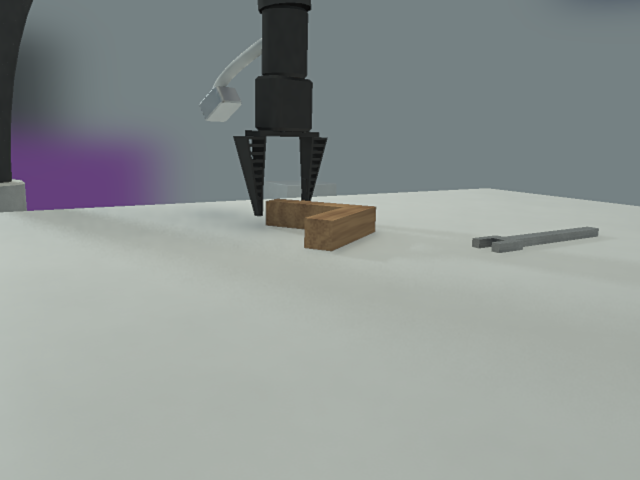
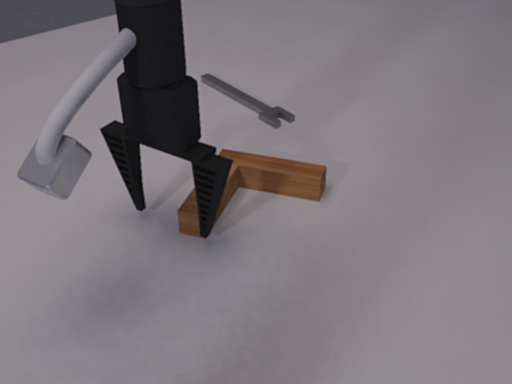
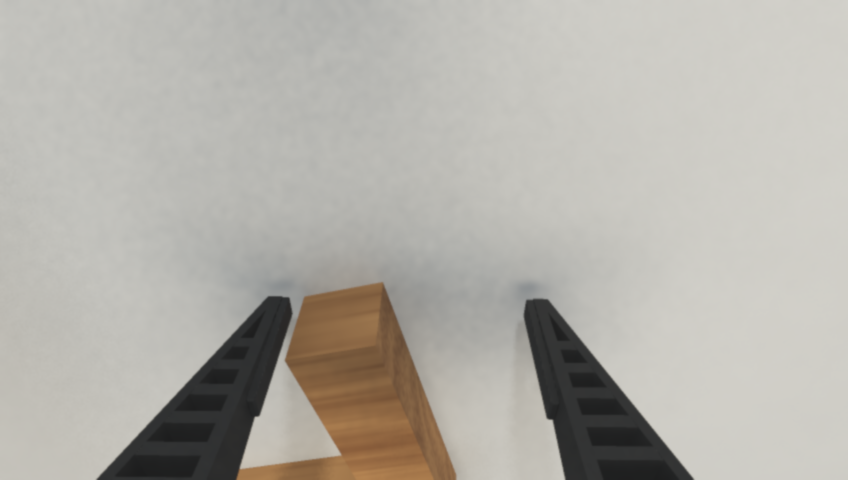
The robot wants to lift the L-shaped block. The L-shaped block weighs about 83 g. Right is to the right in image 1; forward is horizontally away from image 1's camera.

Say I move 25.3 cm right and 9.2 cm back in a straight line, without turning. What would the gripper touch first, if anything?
The L-shaped block
